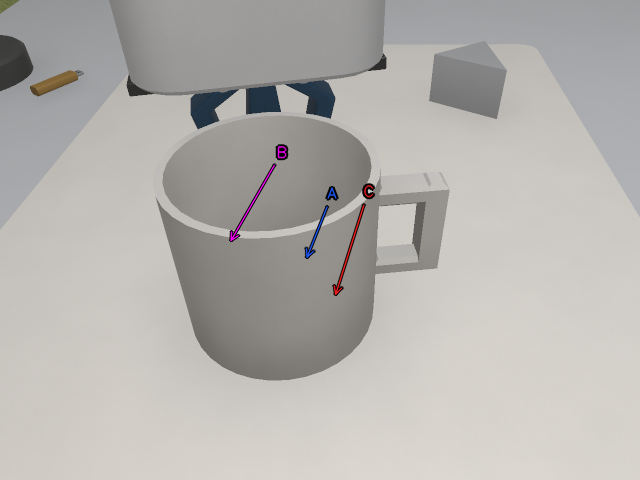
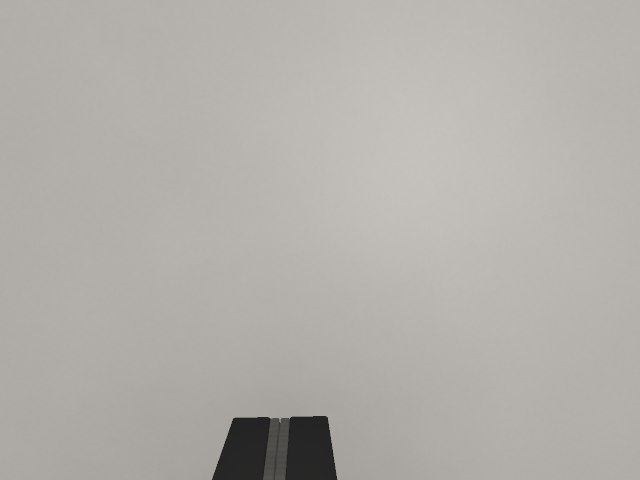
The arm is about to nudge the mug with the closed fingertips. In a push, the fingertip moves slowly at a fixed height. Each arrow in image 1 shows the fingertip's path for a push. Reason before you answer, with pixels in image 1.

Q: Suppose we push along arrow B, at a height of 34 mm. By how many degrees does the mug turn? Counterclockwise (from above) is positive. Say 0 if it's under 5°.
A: Center of mass: (290, 252)
Path: (274, 165) to (231, 240)
Looking along the push, its line passes 27 mm right of the center of mass.
Pushing on the right turns it counterclockwise.
Answer: 28
